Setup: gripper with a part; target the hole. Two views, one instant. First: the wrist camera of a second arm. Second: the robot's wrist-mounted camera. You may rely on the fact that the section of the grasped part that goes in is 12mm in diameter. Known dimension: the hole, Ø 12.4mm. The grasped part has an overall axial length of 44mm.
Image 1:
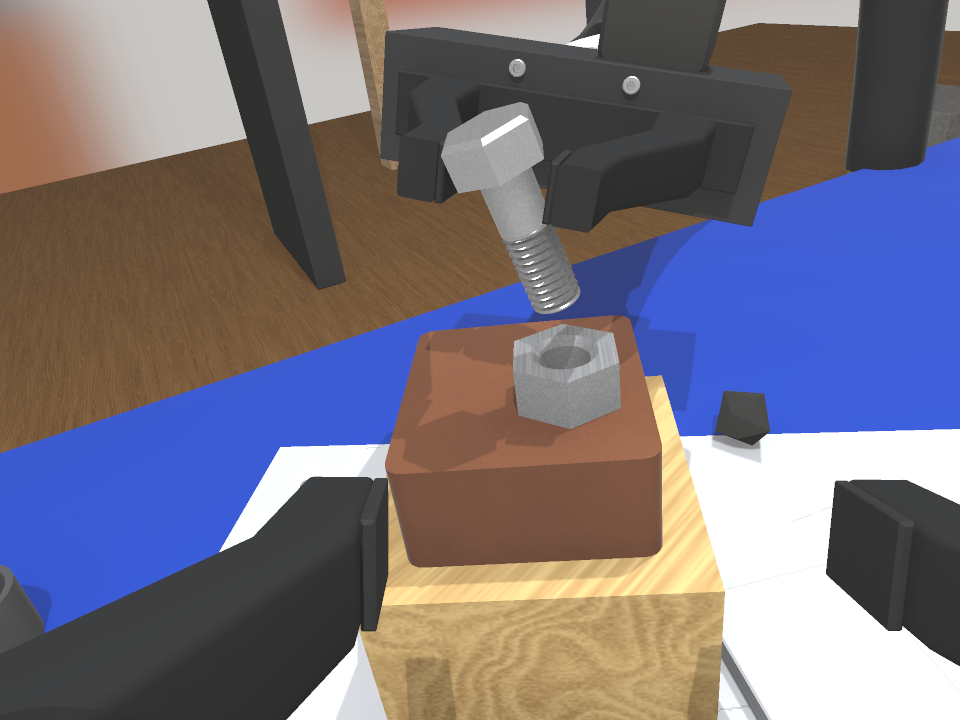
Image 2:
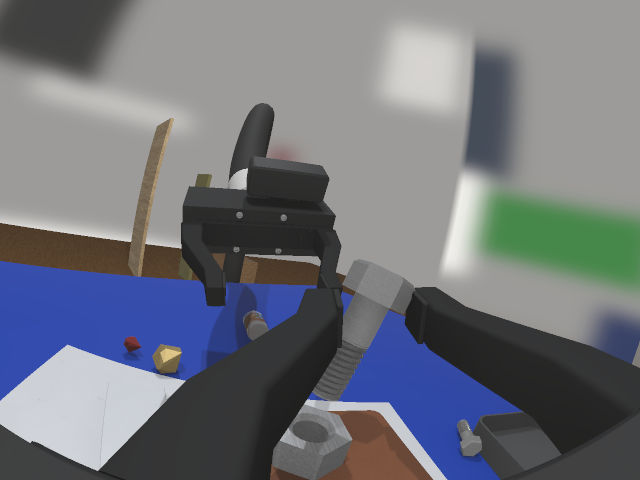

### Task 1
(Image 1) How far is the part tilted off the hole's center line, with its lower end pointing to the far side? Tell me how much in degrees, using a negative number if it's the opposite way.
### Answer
4
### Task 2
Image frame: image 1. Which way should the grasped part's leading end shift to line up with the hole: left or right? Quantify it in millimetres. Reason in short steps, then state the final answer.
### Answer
Lower end at (557, 300), hole at (564, 351)
Gap along the axis ≈ 14.5 mm
Pushed straight in, it lands at (561, 353)
Its miss has a component of 2.9 px left
Scale that way ≈ 4.16 px/mm
Offset = 2.9 / 4.16 = 0.7 mm
=> 0.7 mm right
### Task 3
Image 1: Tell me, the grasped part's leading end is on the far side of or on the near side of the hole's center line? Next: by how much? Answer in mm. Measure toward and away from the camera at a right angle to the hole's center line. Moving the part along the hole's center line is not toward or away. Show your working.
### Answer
Image 1: lower end at (557, 300), hole at (564, 351)
Image 2: lower end at (322, 392), hole at (311, 427)
Let g be the gap along the axis, d the offset away from image 1's camera, and s the offset to the right in image 1
s ≈ -0.7 mm
In image 1 it looks 12.0 mm out along the axis: 0.86 g + 0.5 d = 12.0
In image 2 it looks 12.2 mm out along the axis: 0.79 g - 0.56 d - 0.25 s = 12.2
Solving: g = 14.5 mm, d = -1.0 mm
=> 1.0 mm to the near side
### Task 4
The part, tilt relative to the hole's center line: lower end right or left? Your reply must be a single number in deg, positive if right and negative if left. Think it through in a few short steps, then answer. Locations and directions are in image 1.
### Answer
Lower end at (557, 300)
30 mm back along its center line: (508, 184)
If it were straight, that would be at (546, 172)
The difference has a component of 38.9 px left
At about 4.77 px/mm, that's 38.9 / 4.77 = 8.2 mm
Its rear end leans asin(8.2 / 30) = 16° that way, so its lower end points right
=> 16
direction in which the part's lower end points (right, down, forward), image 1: [0.40, 0.77, 0.50]
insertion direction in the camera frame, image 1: [0.13, 0.86, 0.50]
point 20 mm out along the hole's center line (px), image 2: (325, 379)
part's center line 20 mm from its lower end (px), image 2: (352, 339)
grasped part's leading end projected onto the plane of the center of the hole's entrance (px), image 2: (312, 425)
